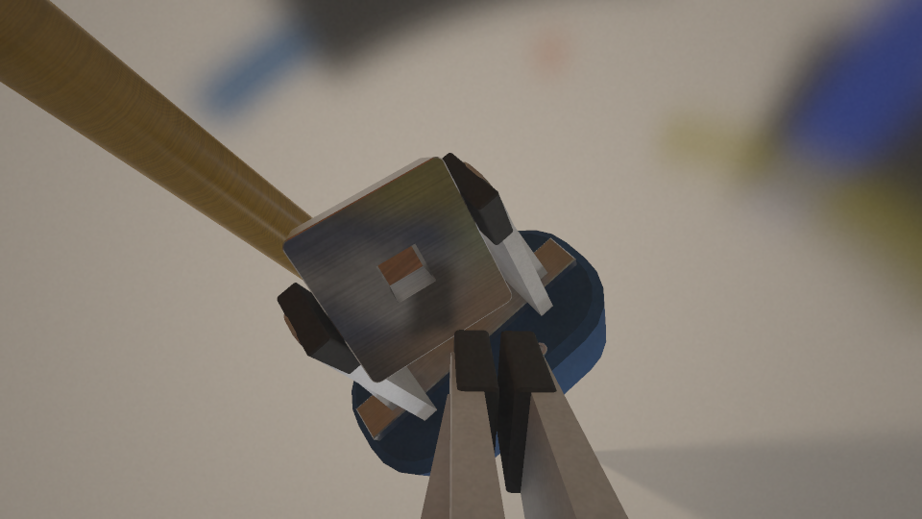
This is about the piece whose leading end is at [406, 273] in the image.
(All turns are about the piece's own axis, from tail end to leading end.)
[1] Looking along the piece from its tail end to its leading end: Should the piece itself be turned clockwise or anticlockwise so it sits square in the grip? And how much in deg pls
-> clockwise, 10°
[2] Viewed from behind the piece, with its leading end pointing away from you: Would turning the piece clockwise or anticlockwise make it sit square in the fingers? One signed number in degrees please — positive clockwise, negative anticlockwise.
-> 10
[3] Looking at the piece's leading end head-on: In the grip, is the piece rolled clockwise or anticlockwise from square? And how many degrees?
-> clockwise, 10°
